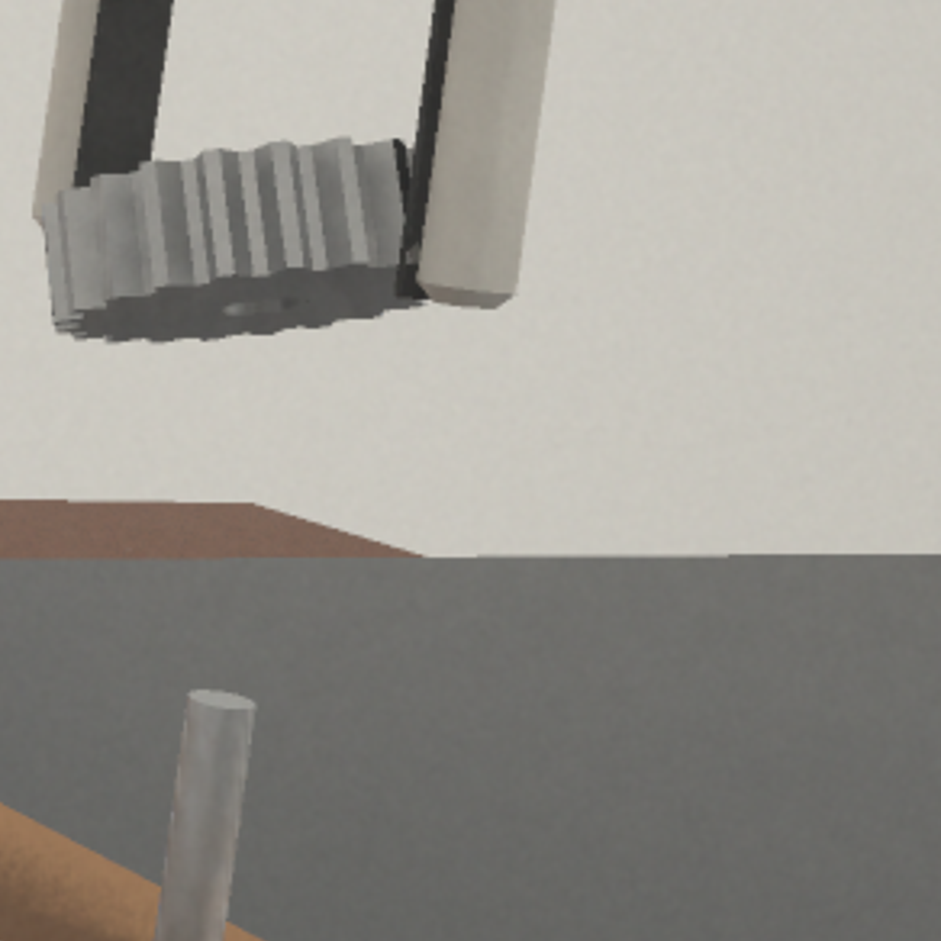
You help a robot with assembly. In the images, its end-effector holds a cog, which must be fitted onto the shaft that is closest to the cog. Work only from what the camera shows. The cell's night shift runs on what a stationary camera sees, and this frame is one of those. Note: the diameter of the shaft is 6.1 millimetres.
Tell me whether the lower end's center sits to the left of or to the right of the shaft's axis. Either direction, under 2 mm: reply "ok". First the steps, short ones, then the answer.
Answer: Lower end at (264, 305), shaft at (222, 699)
Gap along the axis ≈ 35.1 mm
Pushed straight on, it lands at (209, 695)
Its miss has a component of 12.9 px to the left
Scale that way ≈ 11.25 px/mm
Offset = 12.9 / 11.25 = 1.1 mm
Answer: ok

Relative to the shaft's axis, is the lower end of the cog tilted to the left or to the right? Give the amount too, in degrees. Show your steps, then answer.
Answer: Lower end at (264, 305)
10 mm back along its center line: (250, 197)
If it were straight, that would be at (279, 196)
The difference has a component of 28.7 px to the left
At about 11.05 px/mm, that's 28.7 / 11.05 = 2.6 mm
Its upper end leans asin(2.6 / 10) = 15° that way, so its lower end points to the right
Answer: right, 15 degrees

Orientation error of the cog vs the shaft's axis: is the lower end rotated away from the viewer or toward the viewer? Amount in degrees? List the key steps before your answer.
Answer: If it were straight, the cog would be seen about 87° from end-on
It's seen about 99° from end-on
Its upper end leans 99 - 87 = 12° away from the viewer, so its lower end points toward the viewer
Answer: toward, 12 degrees
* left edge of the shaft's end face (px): (188, 694)
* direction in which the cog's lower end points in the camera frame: [0.10, 0.96, -0.26]
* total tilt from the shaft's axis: 19 degrees
